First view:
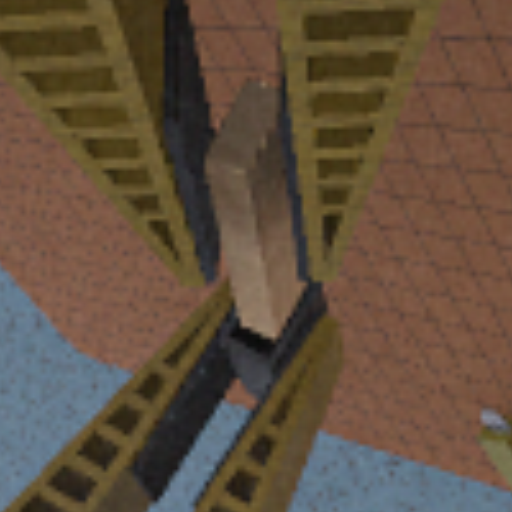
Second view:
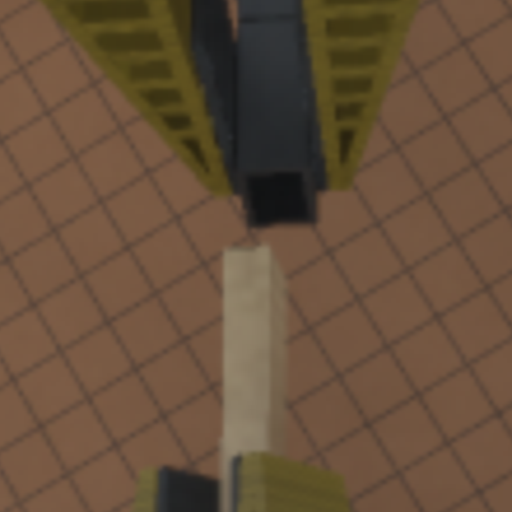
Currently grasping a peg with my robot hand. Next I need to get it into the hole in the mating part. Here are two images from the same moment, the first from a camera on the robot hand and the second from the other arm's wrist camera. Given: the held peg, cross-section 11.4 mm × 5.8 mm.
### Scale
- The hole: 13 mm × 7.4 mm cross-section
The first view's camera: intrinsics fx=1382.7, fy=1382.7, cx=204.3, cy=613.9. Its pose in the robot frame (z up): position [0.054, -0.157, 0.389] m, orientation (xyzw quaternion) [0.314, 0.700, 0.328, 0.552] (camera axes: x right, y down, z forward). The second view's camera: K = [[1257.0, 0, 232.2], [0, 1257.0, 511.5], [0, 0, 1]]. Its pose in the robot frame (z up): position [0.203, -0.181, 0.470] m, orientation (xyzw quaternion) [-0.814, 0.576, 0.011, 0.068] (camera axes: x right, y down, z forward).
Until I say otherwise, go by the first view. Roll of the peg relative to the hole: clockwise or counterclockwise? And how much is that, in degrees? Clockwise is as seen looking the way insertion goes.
Counterclockwise, 5°

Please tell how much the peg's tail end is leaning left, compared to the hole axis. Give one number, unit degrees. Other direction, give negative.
-4

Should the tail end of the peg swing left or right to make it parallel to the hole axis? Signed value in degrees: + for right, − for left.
-4

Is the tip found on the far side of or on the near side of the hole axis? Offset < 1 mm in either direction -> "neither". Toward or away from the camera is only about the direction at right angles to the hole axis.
Near side

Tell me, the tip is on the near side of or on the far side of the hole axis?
Near side

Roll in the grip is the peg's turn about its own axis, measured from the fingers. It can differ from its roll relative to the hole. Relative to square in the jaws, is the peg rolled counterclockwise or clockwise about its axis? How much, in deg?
Clockwise, 26°

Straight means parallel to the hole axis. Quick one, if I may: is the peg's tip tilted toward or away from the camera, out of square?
Toward
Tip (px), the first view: x=276, y=300
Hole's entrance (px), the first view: x=270, y=311
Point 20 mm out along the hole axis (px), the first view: x=250, y=260
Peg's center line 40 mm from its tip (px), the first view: x=251, y=152
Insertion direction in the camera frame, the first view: [0.18, 0.14, 0.97]
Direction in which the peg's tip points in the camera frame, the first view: [0.12, 0.21, 0.97]
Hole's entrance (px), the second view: x=278, y=198
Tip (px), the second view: x=256, y=261
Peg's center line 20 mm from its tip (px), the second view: x=255, y=411
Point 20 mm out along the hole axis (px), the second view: x=277, y=340
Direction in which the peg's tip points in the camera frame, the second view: [0.01, -0.99, 0.16]
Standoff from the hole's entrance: 9.1 mm
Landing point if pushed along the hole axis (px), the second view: x=256, y=198
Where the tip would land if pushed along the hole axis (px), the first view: x=284, y=321

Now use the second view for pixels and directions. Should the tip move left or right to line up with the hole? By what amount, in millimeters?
Right, 2.8 mm

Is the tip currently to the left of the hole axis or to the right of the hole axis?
Left

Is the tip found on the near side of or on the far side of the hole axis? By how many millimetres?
Near side, 0.1 mm
